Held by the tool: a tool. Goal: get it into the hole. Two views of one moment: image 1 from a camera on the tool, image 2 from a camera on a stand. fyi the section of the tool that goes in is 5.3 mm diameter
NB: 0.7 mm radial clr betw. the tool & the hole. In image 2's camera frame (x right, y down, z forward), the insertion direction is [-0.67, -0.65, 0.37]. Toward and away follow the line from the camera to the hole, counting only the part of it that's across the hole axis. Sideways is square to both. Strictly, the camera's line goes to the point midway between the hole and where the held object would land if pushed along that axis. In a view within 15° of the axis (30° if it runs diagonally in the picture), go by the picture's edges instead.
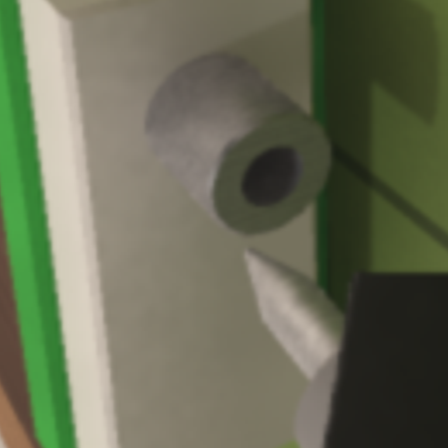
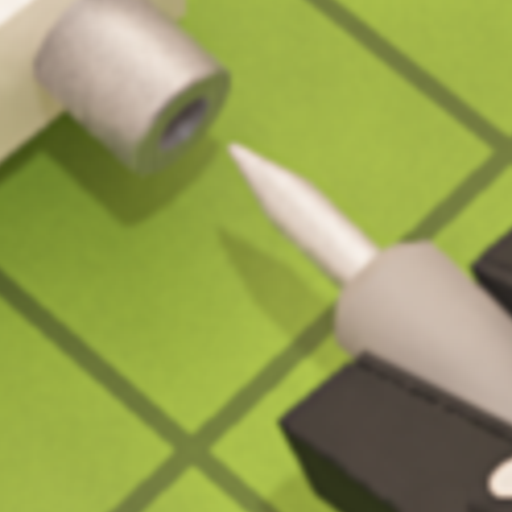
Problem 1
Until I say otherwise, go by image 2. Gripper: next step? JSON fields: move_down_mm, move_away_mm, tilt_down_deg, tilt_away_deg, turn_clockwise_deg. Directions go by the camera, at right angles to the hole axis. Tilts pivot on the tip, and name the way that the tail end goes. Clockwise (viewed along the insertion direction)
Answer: {"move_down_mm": 1.4, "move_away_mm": 6.5, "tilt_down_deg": -1, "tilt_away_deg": 2, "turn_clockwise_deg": 0}
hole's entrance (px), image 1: [272, 176]
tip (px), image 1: [248, 251]
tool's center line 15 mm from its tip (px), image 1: [330, 351]
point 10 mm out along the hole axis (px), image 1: [325, 228]
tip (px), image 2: [231, 147]
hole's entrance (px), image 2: [183, 123]
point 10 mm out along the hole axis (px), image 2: [256, 190]
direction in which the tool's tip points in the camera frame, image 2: [-0.64, -0.65, 0.40]
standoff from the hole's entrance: 7.6 mm
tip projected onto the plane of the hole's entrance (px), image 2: [176, 95]
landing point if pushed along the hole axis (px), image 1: [210, 209]
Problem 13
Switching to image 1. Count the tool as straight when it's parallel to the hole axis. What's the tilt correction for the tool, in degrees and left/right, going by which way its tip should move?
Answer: 2° left
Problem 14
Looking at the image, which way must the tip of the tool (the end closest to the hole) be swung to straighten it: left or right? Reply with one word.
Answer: left
